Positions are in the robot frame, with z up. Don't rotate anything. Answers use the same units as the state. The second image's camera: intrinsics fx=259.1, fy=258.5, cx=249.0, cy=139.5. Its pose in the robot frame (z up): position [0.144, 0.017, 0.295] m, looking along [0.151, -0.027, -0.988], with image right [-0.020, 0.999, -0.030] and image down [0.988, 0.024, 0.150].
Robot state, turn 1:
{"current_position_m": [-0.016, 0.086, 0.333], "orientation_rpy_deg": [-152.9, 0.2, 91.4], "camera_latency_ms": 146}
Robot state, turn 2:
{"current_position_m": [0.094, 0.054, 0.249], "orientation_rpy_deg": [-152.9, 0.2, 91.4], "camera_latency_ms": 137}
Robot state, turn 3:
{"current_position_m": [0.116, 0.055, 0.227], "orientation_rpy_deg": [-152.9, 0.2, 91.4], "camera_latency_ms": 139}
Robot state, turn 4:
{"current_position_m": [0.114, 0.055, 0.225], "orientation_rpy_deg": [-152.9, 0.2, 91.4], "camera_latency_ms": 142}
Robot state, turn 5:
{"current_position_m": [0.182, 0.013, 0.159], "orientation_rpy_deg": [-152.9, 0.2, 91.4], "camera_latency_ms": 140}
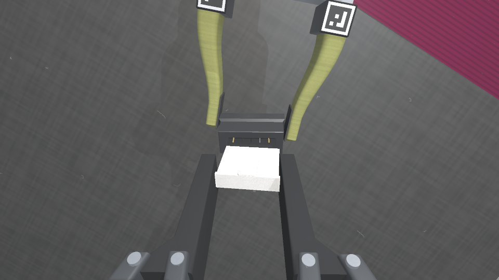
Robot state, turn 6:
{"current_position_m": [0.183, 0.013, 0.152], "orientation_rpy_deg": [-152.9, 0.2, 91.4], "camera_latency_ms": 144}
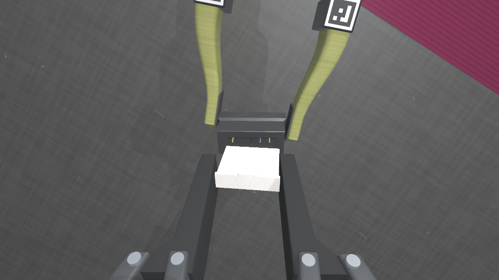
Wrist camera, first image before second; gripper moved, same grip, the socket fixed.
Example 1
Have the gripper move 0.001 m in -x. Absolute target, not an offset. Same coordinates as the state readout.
[0.182, 0.013, 0.152]
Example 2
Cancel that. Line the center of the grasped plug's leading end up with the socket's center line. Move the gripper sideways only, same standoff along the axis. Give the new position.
[0.180, 0.012, 0.153]
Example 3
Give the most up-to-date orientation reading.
[-152.9, 0.2, 91.4]
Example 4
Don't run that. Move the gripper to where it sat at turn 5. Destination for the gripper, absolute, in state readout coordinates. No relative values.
[0.182, 0.013, 0.159]
